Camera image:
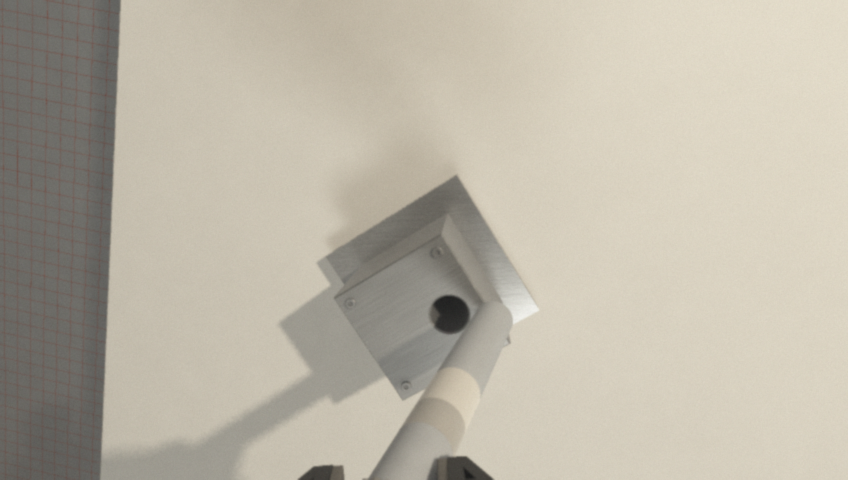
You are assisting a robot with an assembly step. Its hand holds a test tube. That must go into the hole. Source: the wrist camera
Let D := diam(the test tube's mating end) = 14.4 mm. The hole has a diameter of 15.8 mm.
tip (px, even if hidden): [494, 317]
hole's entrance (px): [449, 314]
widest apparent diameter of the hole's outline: 39 px
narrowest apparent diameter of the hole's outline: 36 px
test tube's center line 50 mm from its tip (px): [456, 388]
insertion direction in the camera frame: [0.09, -0.20, 0.97]
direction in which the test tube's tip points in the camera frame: [0.35, -0.26, 0.90]
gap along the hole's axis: 10.4 mm
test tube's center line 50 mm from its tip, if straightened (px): [504, 382]
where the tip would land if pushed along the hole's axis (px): [493, 308]

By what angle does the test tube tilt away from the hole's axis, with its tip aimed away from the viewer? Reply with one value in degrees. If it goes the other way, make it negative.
-4

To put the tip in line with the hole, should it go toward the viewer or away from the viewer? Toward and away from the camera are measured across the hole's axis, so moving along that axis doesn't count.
away

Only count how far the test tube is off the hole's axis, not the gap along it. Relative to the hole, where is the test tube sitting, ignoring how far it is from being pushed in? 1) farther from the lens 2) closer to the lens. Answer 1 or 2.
2

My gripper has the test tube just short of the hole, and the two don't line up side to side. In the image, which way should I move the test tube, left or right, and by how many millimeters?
Left, 17.6 mm

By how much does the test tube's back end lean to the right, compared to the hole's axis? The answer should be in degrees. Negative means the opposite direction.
-15

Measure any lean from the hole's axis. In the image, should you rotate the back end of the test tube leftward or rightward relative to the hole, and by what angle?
Rightward, 15°
